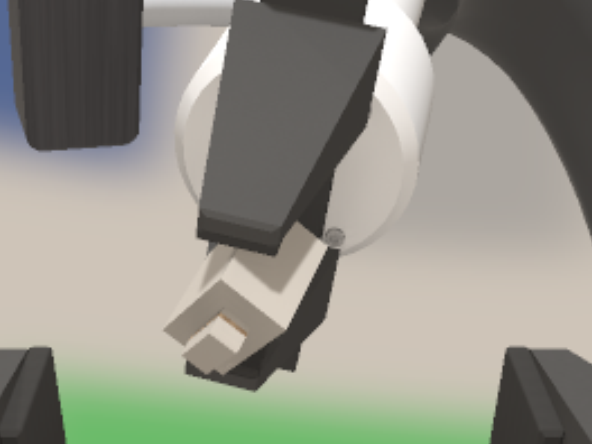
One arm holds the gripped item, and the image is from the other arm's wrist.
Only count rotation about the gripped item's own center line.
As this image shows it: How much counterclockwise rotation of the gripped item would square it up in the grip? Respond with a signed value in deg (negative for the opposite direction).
31
